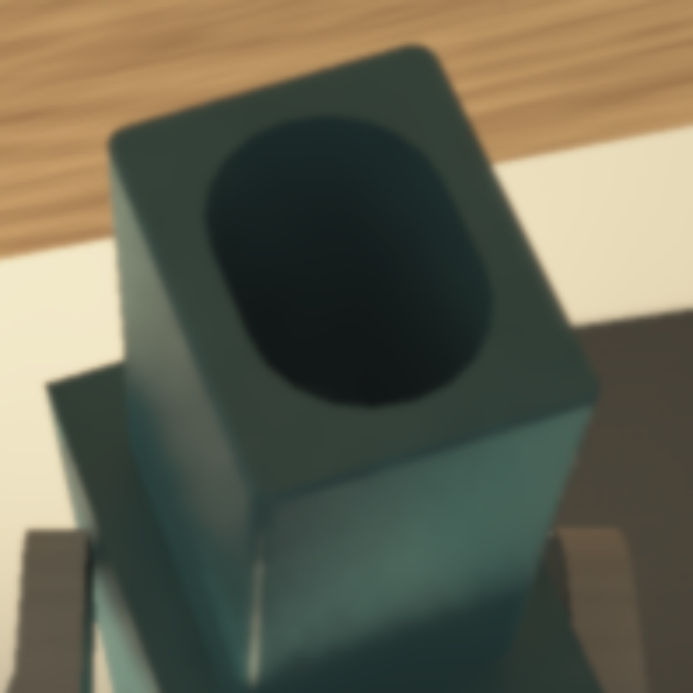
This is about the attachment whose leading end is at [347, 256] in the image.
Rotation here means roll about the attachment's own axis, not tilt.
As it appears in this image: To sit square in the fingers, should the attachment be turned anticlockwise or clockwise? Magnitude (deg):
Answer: 20° clockwise

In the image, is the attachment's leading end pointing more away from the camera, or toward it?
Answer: toward
